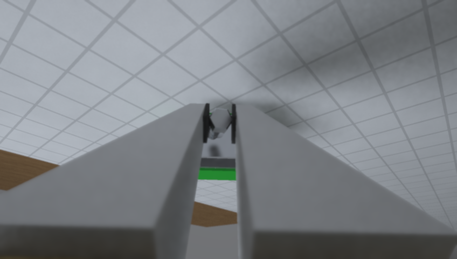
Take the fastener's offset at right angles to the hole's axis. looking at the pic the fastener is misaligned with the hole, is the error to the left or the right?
to the left

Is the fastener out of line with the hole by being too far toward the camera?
Yes

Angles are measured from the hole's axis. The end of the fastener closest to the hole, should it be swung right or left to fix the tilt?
It should be swung right.

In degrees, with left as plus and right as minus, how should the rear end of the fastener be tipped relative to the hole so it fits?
+9°

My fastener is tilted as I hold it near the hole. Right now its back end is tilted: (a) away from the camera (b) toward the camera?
b

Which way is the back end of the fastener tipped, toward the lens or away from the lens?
Toward the lens

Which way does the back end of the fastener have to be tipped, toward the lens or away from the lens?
Away from the lens
